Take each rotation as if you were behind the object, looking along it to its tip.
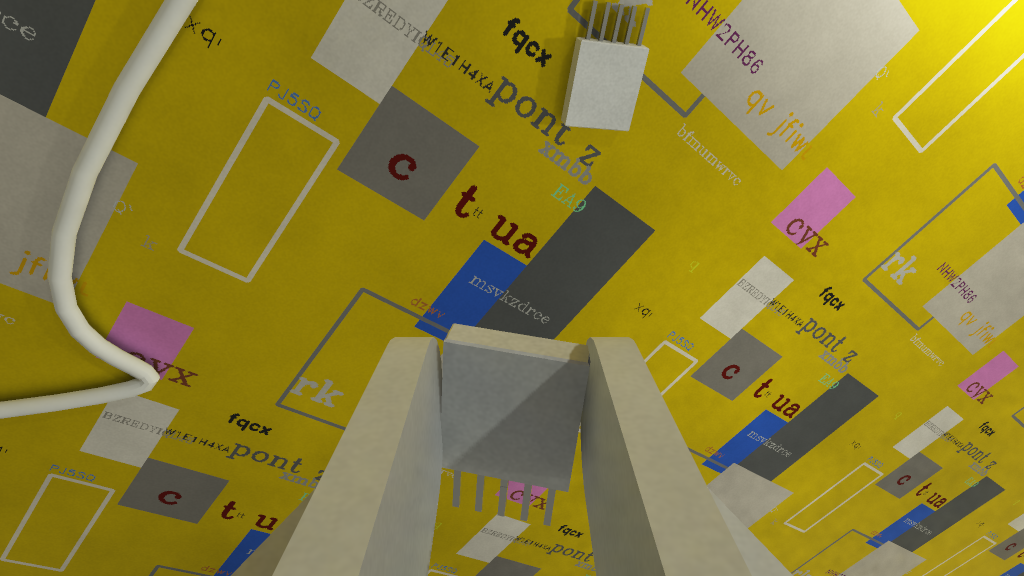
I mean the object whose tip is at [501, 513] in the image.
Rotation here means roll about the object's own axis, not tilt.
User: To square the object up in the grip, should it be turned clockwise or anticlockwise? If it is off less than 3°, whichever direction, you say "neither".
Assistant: Anticlockwise
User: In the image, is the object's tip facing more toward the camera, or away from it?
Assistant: Away
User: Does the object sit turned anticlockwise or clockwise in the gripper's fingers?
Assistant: Clockwise
